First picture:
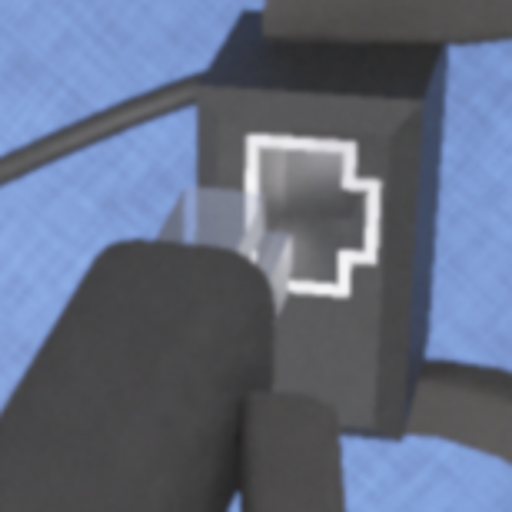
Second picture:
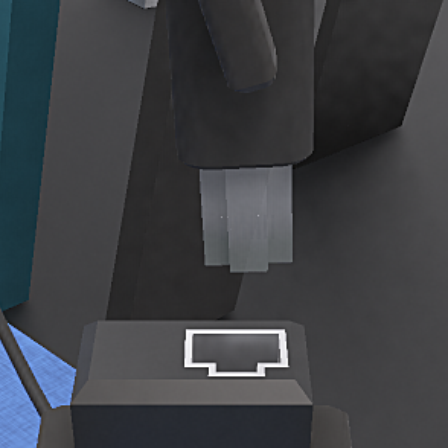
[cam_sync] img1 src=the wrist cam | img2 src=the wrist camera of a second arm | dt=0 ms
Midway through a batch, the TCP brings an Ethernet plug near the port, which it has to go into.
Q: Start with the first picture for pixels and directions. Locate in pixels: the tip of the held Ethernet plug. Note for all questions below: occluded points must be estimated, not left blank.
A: [224, 253]
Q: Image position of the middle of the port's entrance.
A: [298, 216]
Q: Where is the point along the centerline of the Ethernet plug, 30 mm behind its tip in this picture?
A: [131, 436]
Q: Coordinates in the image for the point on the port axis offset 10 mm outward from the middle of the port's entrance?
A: [279, 262]
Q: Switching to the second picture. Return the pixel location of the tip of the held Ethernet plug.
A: [248, 253]
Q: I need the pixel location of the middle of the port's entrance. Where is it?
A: [235, 348]
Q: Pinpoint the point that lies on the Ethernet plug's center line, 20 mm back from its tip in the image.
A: [243, 107]
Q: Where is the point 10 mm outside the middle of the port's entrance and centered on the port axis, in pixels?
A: [236, 286]
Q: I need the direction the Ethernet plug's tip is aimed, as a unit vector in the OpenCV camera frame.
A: [0.05, 0.79, 0.62]
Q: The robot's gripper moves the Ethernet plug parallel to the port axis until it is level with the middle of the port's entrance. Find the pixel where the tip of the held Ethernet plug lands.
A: [246, 332]
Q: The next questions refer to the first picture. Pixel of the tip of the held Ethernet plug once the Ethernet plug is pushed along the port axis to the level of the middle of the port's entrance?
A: [252, 195]
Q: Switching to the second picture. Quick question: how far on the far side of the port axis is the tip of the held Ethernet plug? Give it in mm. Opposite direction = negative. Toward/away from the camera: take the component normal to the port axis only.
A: 4.1
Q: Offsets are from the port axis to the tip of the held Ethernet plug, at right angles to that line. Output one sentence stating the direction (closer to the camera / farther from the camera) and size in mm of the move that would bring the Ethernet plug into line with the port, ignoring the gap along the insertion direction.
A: Move it 4.1 mm closer to the camera.
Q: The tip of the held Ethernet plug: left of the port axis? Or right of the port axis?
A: Right
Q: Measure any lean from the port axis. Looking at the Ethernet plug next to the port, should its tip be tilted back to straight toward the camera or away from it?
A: Its tip should be tilted back away from the camera.
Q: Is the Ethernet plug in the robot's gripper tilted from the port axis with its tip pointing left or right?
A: Right
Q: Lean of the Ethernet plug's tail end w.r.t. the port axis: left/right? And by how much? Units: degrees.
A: Left, 3°
